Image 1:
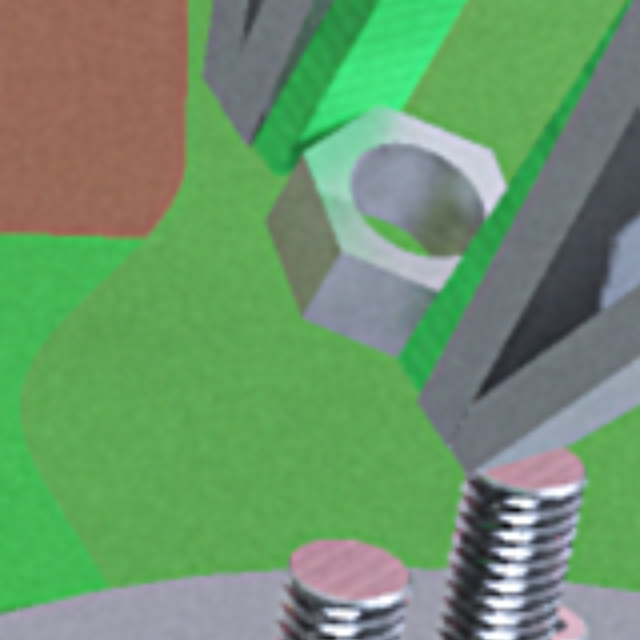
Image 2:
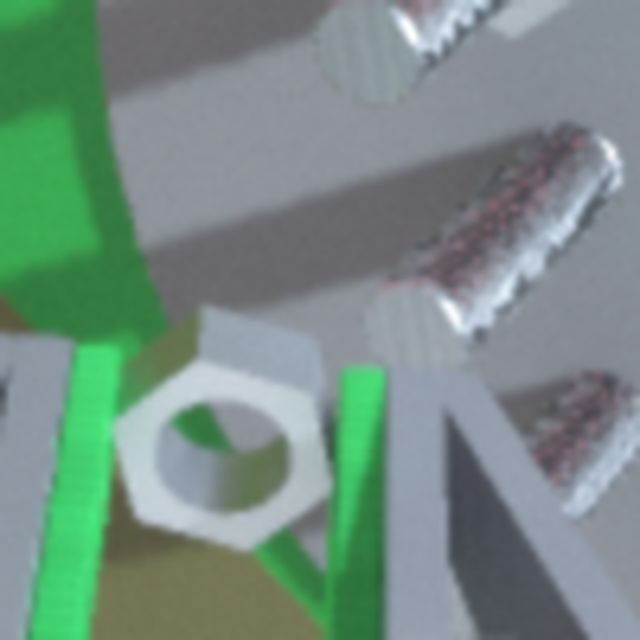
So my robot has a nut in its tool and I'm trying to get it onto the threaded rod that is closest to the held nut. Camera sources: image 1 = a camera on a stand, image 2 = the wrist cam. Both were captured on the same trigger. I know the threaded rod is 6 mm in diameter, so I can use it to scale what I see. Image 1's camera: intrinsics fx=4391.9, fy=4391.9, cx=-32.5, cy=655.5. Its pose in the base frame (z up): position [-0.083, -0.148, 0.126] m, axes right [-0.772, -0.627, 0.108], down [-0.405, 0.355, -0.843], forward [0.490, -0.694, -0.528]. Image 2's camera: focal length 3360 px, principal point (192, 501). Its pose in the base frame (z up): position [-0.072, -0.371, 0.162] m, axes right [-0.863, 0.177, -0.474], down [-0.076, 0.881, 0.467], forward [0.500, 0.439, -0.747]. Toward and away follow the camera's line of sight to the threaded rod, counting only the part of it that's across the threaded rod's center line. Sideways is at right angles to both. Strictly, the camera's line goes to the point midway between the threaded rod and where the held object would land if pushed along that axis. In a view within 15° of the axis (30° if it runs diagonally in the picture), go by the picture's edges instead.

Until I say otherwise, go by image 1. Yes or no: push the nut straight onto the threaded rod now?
No. Tilt the nut's back end 16° to the left and 20° further from the camera, pivoting on its leading end. Shift the nut 1.3 mm to the right and 4.0 mm nearer to the camera. Then guide it straight on.
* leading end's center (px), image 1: (374, 271)
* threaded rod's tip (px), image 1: (349, 569)
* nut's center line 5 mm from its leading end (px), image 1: (417, 201)
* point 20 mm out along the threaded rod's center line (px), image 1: (420, 180)
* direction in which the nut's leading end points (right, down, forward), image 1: [-0.31, 0.55, 0.78]
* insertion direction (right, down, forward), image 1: [-0.11, 0.84, 0.53]
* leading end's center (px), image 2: (228, 396)
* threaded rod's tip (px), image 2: (412, 333)
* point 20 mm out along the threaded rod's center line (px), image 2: (230, 518)
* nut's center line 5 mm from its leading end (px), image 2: (222, 456)
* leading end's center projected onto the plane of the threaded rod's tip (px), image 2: (349, 281)
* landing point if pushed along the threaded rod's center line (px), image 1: (329, 523)
